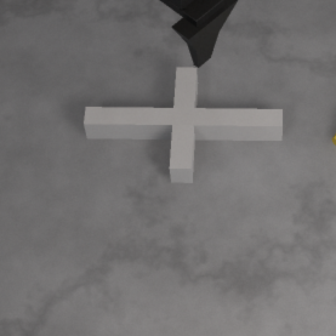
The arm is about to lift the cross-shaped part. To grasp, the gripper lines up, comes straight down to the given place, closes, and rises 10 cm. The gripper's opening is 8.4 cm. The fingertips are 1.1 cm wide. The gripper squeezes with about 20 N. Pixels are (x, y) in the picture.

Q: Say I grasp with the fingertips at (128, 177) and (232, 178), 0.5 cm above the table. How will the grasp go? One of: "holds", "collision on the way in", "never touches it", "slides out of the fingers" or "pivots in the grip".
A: holds
